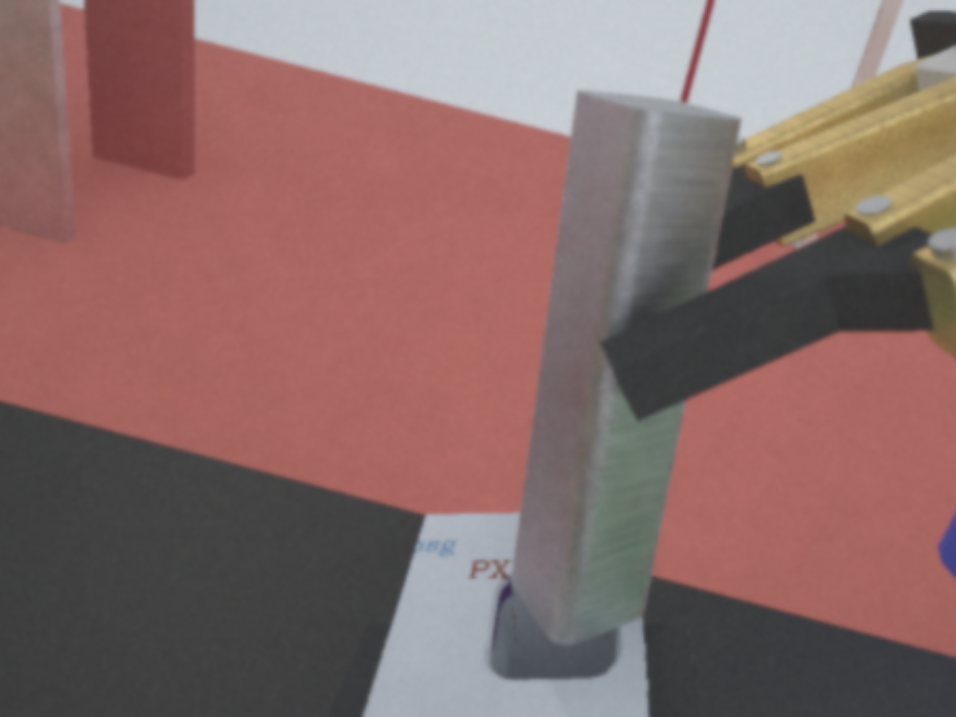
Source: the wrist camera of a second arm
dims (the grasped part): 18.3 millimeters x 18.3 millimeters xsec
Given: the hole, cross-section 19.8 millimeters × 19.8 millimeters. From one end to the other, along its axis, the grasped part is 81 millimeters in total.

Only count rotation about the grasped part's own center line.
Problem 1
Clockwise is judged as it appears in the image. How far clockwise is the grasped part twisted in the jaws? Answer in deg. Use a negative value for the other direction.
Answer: -18.3

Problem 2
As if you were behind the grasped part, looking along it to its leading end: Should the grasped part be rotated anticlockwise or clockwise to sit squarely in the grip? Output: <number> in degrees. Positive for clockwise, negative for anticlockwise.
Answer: 18.3

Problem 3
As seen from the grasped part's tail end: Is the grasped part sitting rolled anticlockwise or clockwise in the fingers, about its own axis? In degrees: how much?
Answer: anticlockwise, 18.3 degrees
